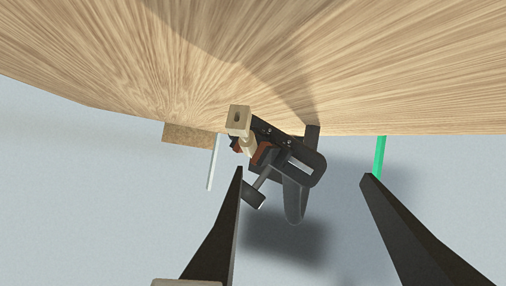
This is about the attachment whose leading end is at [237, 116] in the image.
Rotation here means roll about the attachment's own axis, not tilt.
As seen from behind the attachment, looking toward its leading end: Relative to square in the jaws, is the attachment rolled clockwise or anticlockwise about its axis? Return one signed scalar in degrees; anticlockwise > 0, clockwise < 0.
-27

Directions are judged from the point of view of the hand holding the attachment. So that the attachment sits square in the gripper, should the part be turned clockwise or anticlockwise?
anticlockwise

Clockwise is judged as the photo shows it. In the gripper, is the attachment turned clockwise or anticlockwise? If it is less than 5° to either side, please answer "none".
anticlockwise

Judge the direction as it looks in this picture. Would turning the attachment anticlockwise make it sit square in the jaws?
no
